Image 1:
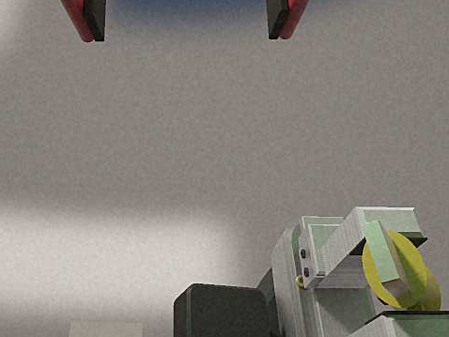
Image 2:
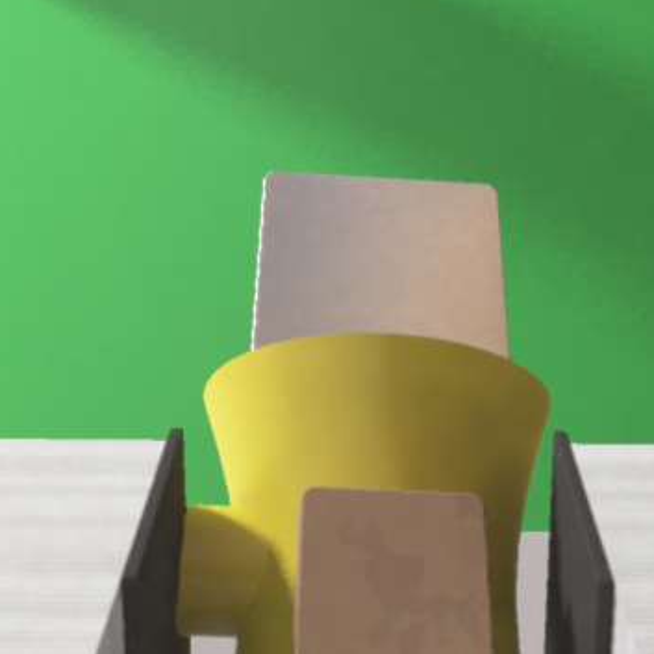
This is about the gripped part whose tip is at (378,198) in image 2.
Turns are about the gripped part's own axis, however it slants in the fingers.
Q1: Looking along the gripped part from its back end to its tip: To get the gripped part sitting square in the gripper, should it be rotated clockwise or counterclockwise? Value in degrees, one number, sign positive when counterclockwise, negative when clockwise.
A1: 5

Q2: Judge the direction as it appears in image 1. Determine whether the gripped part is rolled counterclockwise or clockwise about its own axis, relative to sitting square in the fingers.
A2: Counterclockwise

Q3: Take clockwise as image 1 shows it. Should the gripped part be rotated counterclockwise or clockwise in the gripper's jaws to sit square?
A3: Clockwise

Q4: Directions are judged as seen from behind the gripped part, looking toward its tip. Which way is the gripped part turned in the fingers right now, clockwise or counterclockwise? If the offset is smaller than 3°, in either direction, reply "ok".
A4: Clockwise
